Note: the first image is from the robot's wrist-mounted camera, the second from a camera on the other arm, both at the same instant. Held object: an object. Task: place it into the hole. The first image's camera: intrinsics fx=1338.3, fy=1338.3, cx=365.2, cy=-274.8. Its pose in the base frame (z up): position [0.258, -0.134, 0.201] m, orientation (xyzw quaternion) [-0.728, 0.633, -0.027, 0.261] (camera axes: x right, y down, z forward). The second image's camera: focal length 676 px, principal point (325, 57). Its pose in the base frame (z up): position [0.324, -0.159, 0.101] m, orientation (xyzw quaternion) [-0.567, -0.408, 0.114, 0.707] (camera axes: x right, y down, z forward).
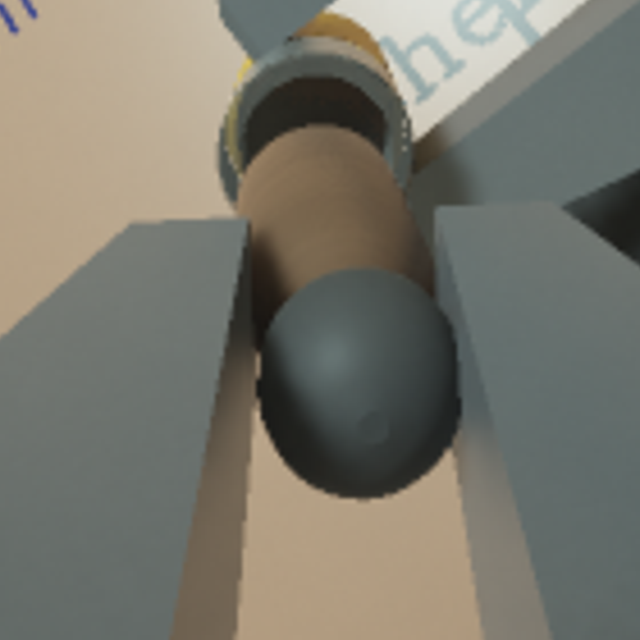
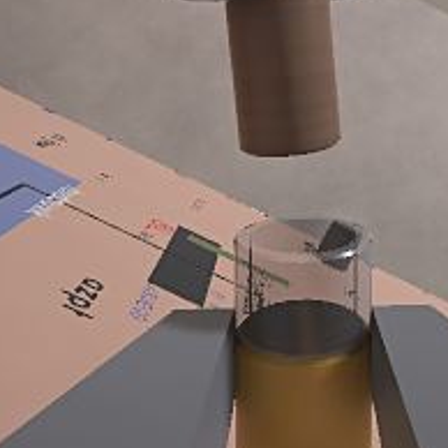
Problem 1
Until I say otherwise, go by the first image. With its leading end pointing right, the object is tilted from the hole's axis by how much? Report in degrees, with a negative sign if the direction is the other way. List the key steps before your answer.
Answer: Leading end at (317, 207)
30 mm back along its center line: (356, 358)
If it were straight, that would be at (320, 331)
The difference has a component of 35.9 px right
At about 16.66 px/mm, that's 35.9 / 16.66 = 2.2 mm
Its tail end leans asin(2.2 / 30) = 4° that way, so its leading end points left
So: -4
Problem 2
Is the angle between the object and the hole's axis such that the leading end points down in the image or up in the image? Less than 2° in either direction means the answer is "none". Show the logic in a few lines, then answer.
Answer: Leading end at (317, 207)
30 mm back along its center line: (356, 358)
If it were straight, that would be at (320, 331)
The difference has a component of 28.0 px down in the image
At about 17.4 px/mm, that's 28.0 / 17.4 = 1.6 mm
Its tail end leans asin(1.6 / 30) = 3° that way, so its leading end points up in the image
So: Up
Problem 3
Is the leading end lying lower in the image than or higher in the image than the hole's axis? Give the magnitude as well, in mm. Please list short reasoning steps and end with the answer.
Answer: Leading end at (317, 207), hole at (316, 153)
Gap along the axis ≈ 11.7 mm
Pushed straight in, it lands at (317, 175)
Its miss has a component of 21.2 px down in the image
Scale that way ≈ 11.31 px/mm
Offset = 21.2 / 11.31 = 1.9 mm
So: 1.9 mm lower
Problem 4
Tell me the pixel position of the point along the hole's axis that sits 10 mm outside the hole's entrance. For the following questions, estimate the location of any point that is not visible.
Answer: (317, 178)
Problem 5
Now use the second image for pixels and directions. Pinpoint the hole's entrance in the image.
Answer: (302, 234)
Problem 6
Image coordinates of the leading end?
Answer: (290, 145)
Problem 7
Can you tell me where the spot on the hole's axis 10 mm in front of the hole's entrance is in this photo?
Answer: (302, 159)
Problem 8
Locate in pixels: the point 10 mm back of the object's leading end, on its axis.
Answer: (283, 70)
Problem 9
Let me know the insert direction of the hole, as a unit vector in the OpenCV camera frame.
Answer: [0.00, 1.00, 0.06]
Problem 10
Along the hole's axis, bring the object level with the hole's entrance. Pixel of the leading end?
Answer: (291, 232)
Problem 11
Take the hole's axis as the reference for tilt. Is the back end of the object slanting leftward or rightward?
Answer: It slants leftward.
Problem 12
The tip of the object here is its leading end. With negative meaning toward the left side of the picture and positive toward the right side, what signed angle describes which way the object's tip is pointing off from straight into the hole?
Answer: +5°
